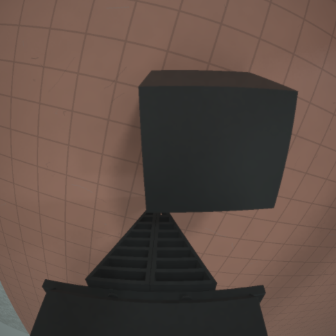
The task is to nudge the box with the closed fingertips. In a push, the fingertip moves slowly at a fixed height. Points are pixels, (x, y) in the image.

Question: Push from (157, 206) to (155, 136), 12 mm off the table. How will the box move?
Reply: It slides, and turns clockwise by about 15° (seen from above).
